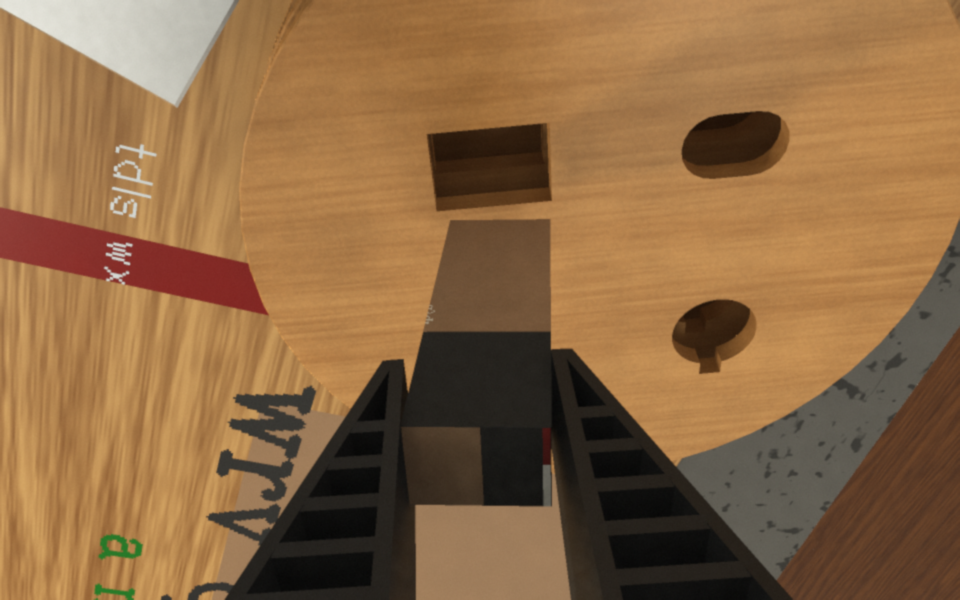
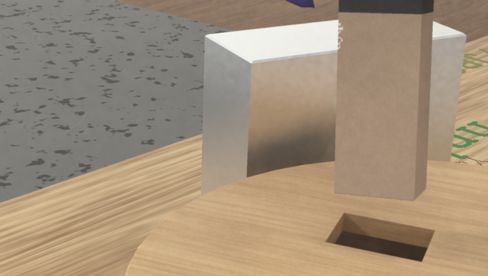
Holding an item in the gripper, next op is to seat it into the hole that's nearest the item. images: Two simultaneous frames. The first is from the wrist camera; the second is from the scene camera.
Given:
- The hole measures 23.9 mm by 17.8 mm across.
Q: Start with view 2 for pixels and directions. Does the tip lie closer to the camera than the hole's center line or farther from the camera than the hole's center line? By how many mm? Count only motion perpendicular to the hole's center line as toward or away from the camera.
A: closer, 9 mm

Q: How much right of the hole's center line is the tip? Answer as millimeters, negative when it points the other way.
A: -1

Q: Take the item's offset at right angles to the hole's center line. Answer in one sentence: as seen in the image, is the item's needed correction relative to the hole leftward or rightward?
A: Its needed correction is rightward.

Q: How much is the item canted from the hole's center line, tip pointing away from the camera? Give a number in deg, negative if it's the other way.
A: -12

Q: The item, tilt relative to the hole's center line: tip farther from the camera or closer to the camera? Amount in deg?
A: closer, 12 degrees

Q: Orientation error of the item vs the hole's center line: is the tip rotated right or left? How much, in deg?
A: right, 4 degrees

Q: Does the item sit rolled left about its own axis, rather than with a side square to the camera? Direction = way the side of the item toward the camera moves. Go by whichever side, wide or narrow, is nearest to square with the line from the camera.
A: yes

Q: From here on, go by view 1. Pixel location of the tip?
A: (501, 250)

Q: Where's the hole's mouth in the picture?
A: (491, 168)

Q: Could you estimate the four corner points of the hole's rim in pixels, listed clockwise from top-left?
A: (426, 134), (549, 122), (552, 200), (436, 211)

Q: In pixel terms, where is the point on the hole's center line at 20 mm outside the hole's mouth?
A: (497, 224)

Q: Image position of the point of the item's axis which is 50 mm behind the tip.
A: (484, 399)

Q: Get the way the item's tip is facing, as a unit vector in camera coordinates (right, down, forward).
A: [0.07, -0.47, 0.88]

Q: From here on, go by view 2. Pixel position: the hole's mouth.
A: (381, 236)

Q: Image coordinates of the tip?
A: (380, 191)

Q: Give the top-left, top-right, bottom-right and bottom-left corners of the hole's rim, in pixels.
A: (344, 212), (435, 230), (421, 262), (325, 242)

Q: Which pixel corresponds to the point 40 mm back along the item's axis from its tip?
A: (386, 20)

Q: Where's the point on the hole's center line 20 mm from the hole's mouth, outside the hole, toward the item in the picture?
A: (388, 162)

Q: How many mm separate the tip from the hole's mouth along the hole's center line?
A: 16 mm

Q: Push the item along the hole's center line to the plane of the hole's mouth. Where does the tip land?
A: (374, 251)

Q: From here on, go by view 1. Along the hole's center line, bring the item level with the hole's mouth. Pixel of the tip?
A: (495, 205)
